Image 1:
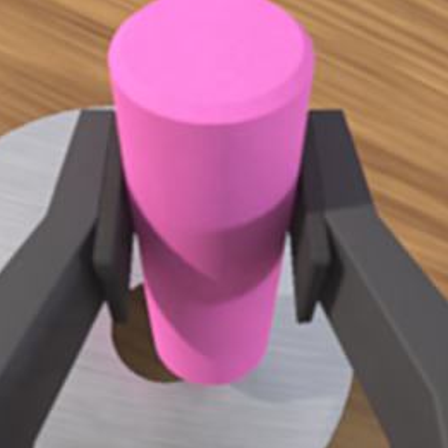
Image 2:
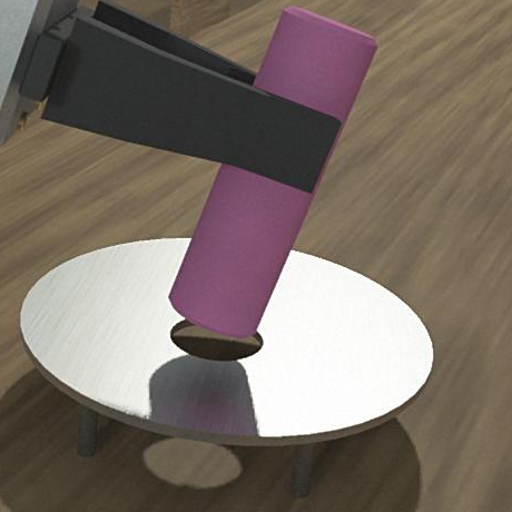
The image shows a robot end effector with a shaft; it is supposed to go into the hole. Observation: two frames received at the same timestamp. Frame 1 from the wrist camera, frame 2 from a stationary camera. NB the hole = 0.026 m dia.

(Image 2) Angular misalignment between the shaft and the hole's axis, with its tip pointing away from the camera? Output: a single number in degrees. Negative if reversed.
-10
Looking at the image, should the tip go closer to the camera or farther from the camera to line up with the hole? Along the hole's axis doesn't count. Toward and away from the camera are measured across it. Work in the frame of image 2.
Farther
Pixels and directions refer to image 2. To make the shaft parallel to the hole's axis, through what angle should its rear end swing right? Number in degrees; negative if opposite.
-16
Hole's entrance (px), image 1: [165, 330]
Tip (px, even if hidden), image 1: [211, 335]
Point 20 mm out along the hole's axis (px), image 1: [174, 316]
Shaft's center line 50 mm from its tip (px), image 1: [211, 204]
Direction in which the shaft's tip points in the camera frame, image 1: [0.00, 0.73, 0.69]
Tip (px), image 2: [210, 318]
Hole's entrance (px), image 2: [216, 337]
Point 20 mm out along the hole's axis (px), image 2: [223, 272]
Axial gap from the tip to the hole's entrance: 10.7 mm
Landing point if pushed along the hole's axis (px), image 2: [206, 353]
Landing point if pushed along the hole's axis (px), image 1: [204, 341]
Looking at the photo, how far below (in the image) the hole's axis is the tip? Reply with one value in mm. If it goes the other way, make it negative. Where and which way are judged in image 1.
2.6
